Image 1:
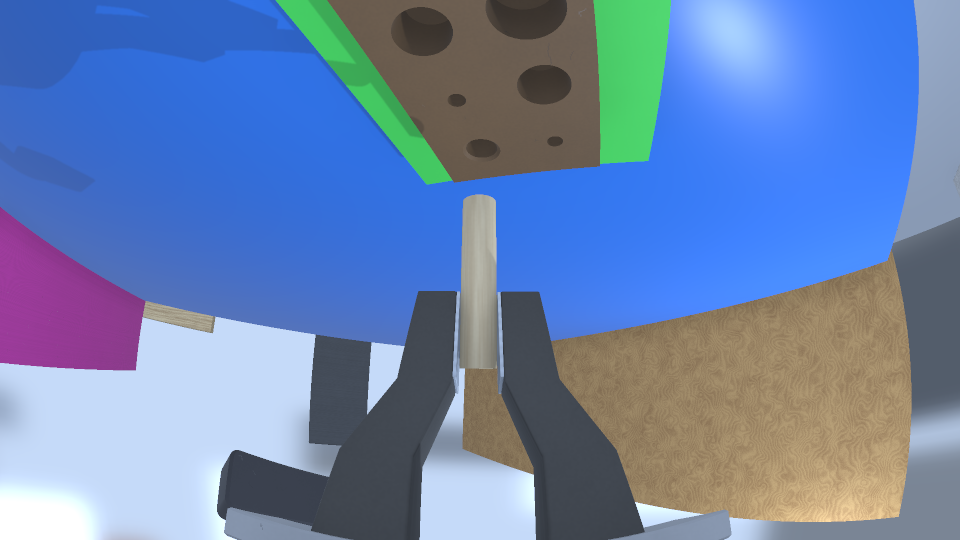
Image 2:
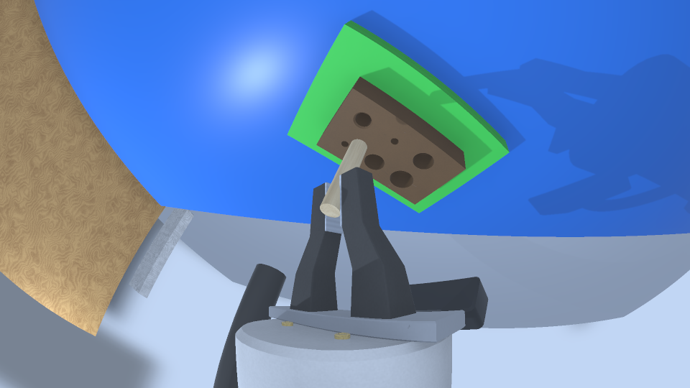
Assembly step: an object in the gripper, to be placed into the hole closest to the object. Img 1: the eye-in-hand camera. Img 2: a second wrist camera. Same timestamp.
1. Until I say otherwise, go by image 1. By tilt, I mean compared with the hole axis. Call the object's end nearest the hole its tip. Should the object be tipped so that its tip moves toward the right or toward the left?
Its tip should move toward the right.

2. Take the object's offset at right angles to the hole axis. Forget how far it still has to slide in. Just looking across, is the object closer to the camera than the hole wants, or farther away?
closer

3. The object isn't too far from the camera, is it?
No, it isn't.

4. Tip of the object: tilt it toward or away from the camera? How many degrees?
Away, 2°

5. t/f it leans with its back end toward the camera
false
